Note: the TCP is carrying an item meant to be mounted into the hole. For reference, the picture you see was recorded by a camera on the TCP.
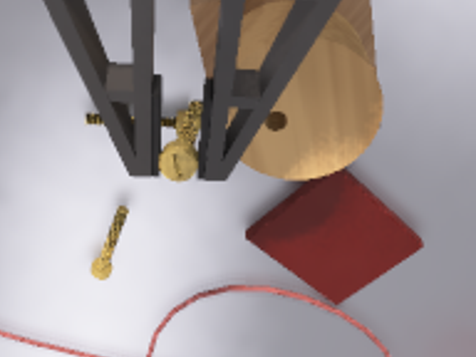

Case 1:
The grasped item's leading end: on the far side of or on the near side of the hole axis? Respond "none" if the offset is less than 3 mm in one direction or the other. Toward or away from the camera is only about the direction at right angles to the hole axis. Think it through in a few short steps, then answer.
Tip at [197, 107], hole at [275, 121]
Gap along the axis ≈ 0.5 mm
Pushed straight in, it lands at [197, 106]
Its miss has a component of 20.2 px to the near side
Scale that way ≈ 3.62 px/mm
Offset = 20.2 / 3.62 = 5.6 mm
Answer: near side

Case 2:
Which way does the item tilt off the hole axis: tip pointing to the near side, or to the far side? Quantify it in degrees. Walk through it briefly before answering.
Tip at [197, 107]
30 mm back along its center line: [178, 162]
If it were straight, that would be at [196, 184]
The difference has a component of 20.8 px to the near side
At about 4.12 px/mm, that's 20.8 / 4.12 = 5.0 mm
Its back end leans asin(5.0 / 30) = 10° that way, so its tip points to the far side
Answer: 10 deg to the far side

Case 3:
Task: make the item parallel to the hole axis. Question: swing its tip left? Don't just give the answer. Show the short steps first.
Tip at [197, 107]
30 mm back along its center line: [178, 162]
If it were straight, that would be at [196, 184]
The difference has a component of 15.3 px left
At about 5.07 px/mm, that's 15.3 / 5.07 = 3.0 mm
Its back end leans asin(3.0 / 30) = 6° that way, so its tip points right
Answer: yes

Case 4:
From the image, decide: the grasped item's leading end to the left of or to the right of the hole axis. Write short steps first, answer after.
Tip at [197, 107], hole at [275, 121]
Gap along the axis ≈ 0.5 mm
Pushed straight in, it lands at [197, 106]
Its miss has a component of 77.2 px left
Scale that way ≈ 4.25 px/mm
Offset = 77.2 / 4.25 = 18.2 mm
Answer: left

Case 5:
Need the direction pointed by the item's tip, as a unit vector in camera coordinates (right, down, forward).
[0.14, -0.56, 0.82]
